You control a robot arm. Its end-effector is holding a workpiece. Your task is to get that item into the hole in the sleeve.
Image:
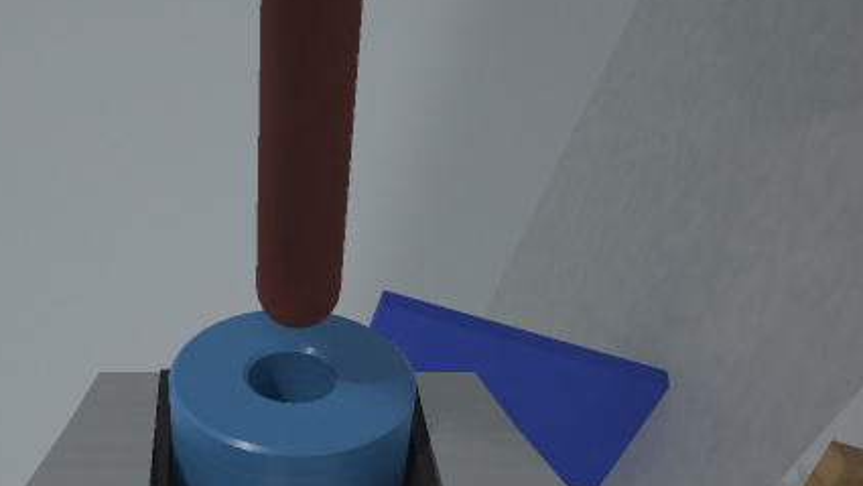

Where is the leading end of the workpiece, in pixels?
(296, 321)
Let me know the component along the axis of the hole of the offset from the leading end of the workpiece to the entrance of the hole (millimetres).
8
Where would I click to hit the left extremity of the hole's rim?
(247, 370)
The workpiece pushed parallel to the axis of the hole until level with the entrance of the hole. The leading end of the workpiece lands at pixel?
(293, 397)
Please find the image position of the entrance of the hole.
(292, 372)
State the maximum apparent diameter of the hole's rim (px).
89
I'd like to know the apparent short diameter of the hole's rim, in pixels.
52
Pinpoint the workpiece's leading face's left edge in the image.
(278, 320)
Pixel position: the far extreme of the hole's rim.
(293, 347)
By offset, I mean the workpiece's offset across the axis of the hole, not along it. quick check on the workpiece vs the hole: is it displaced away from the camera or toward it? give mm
toward the camera, 4 mm
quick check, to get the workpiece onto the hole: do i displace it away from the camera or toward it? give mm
away from the camera, 4 mm
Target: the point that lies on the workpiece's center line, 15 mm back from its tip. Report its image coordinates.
(305, 142)
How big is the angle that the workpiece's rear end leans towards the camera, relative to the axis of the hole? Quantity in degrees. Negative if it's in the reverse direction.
0
